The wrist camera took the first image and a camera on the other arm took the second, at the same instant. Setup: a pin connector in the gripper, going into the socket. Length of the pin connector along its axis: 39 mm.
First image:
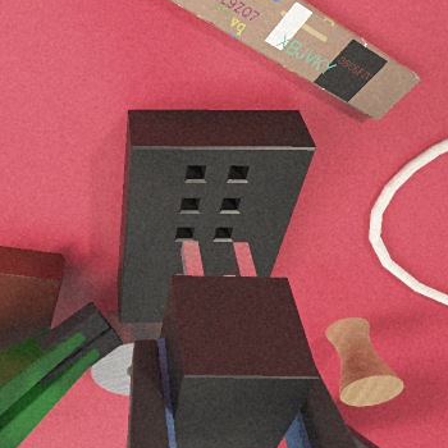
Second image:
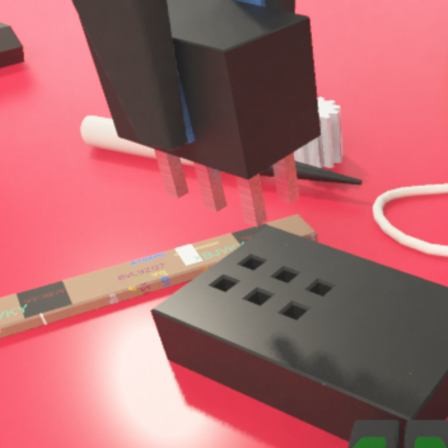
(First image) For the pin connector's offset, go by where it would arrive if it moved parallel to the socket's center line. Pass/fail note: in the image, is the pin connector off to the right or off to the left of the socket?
Off to the left

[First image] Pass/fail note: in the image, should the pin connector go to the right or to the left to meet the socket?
To the right

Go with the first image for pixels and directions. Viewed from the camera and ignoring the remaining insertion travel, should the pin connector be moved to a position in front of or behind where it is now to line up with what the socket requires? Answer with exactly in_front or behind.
behind
